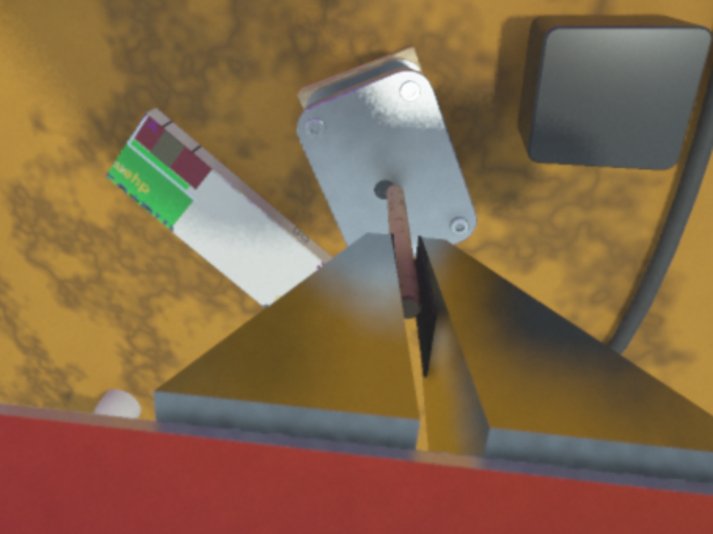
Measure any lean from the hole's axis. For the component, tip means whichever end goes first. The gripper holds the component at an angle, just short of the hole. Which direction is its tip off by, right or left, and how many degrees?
Right, 2 degrees
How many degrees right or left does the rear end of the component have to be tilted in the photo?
2° right.
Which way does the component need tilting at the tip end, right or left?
Left
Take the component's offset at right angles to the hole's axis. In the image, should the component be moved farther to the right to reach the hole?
No
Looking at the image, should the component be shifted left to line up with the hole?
Yes
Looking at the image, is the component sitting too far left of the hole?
No
